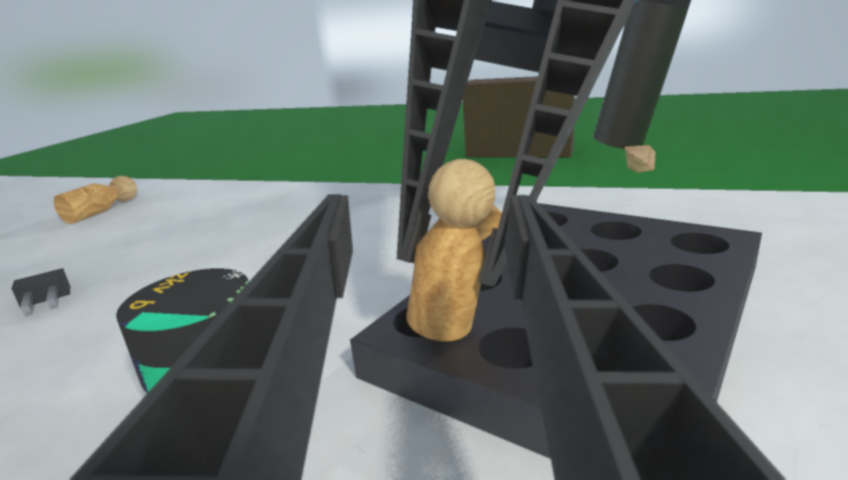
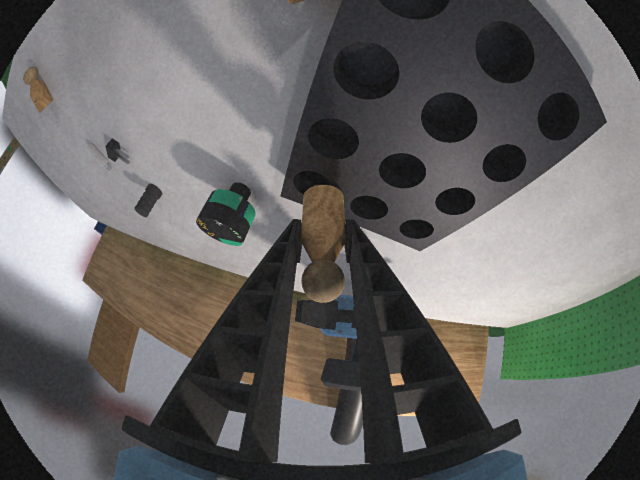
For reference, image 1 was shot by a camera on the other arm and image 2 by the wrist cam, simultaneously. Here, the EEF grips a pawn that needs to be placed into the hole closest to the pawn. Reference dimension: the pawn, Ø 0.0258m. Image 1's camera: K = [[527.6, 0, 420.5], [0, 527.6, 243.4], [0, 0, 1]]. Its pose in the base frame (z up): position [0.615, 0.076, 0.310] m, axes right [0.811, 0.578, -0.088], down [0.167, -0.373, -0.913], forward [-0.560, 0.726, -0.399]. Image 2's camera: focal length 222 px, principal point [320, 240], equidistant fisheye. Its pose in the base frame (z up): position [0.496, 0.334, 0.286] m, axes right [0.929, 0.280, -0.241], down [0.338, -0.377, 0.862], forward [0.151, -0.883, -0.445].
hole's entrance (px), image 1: [424, 319]
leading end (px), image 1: [439, 320]
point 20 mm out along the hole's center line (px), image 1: [420, 276]
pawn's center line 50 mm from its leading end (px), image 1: [459, 206]
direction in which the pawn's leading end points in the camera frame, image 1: [-0.13, 0.87, 0.48]
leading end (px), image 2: [323, 197]
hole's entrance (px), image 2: [312, 185]
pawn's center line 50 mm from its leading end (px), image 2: [323, 272]
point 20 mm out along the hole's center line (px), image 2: [303, 210]
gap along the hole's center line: 0.4 cm
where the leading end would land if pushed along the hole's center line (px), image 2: [324, 193]
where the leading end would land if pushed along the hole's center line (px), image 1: [439, 328]

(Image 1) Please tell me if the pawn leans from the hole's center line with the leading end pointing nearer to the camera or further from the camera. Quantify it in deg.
further, 6 degrees

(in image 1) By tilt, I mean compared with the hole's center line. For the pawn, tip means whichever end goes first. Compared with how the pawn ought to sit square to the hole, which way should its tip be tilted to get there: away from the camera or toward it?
Toward it

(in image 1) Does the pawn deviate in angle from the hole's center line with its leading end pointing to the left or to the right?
left

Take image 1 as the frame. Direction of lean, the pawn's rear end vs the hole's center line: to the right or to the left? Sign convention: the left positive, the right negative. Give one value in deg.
-12

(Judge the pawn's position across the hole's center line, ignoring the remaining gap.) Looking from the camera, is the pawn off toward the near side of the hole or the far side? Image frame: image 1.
Near side

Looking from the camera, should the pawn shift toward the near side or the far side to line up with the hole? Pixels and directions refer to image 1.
Far side

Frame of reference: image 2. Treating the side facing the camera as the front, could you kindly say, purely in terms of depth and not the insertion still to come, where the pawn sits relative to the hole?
Behind it

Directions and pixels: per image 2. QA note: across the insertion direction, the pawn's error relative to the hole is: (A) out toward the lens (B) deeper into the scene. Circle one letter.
B
